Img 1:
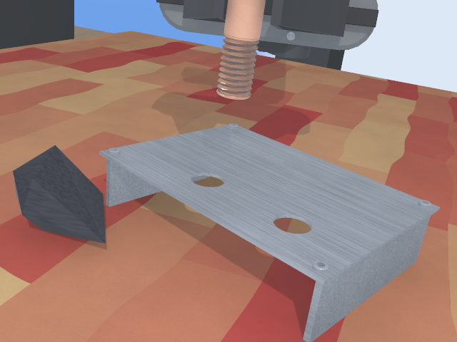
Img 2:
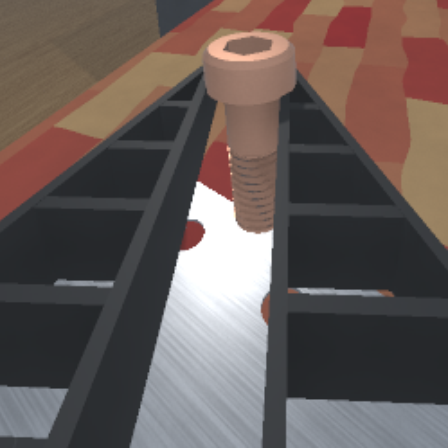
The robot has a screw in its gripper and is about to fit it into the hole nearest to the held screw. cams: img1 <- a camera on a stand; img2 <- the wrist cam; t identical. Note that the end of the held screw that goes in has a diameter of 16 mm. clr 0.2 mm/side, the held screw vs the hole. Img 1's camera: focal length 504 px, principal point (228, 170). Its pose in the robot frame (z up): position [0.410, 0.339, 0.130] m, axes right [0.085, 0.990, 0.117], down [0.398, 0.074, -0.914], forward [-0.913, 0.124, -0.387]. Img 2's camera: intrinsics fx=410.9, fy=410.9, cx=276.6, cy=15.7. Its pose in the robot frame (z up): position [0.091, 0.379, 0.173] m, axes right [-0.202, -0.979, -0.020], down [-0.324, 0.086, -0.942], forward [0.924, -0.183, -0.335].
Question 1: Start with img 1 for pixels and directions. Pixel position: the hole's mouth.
(207, 179)
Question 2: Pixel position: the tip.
(233, 94)
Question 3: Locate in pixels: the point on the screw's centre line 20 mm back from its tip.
(239, 50)
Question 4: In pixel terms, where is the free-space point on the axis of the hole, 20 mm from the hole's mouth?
(212, 140)
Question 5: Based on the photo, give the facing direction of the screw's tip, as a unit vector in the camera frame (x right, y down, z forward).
[-0.13, 0.89, 0.43]
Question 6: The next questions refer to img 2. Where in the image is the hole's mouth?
(284, 307)
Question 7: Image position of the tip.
(259, 214)
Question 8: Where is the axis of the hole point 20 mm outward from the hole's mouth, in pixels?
(283, 264)
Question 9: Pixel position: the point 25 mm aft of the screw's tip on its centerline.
(255, 144)
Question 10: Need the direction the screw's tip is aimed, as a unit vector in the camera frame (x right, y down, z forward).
[0.04, 0.95, 0.29]
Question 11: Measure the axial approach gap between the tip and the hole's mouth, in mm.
42.8
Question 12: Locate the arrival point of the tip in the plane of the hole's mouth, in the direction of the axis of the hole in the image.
(264, 312)
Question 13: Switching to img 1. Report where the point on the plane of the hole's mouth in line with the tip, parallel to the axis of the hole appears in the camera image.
(222, 180)
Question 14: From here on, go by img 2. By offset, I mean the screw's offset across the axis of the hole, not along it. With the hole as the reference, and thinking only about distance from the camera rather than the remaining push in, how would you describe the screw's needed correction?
Further from the camera
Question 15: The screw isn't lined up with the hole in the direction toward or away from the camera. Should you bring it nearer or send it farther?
Farther
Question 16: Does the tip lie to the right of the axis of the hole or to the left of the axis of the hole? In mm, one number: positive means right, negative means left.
-7.1
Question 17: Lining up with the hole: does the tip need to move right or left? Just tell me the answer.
Right
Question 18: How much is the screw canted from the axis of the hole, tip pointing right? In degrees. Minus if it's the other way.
1
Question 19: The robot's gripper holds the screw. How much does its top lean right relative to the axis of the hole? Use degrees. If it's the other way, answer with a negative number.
-1
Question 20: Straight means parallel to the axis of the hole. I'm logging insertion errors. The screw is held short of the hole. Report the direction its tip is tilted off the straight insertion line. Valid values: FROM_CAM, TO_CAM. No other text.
TO_CAM
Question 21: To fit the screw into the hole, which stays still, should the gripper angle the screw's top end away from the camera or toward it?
Angle the top end 3 degrees toward the camera.
